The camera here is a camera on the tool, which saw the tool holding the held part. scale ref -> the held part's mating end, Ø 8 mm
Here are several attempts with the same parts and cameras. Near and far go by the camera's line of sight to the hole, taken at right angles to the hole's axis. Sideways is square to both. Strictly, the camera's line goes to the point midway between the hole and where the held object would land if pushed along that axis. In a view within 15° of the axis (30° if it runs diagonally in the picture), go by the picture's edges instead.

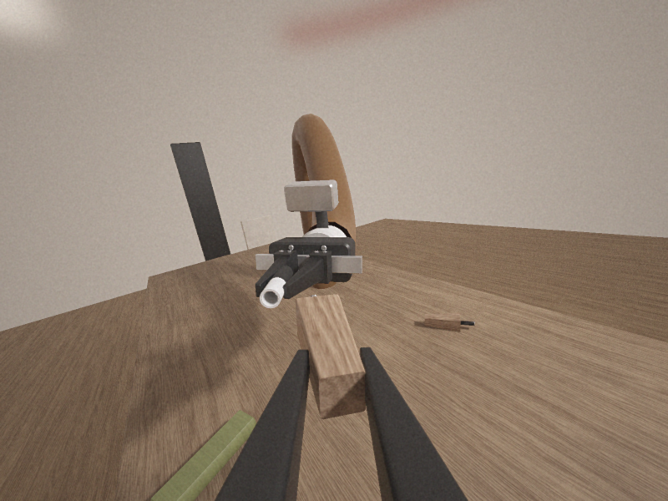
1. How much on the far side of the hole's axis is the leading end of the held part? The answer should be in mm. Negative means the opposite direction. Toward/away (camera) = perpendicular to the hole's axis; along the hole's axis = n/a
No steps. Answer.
-10.3
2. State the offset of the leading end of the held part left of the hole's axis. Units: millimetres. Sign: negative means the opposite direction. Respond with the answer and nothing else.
-26.1
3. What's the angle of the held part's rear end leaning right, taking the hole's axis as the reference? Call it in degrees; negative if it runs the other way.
10
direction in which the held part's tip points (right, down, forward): [-0.20, -0.20, 0.96]

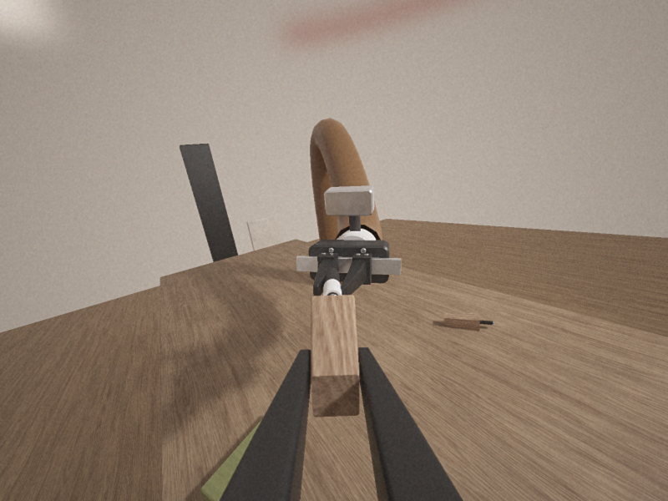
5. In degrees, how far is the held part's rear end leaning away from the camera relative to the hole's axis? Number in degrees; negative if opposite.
0
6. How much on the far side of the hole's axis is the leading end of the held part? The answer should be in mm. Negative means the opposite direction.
-5.3
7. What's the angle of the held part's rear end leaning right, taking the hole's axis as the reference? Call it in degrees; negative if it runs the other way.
0
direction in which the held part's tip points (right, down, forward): [-0.02, -0.20, 0.98]
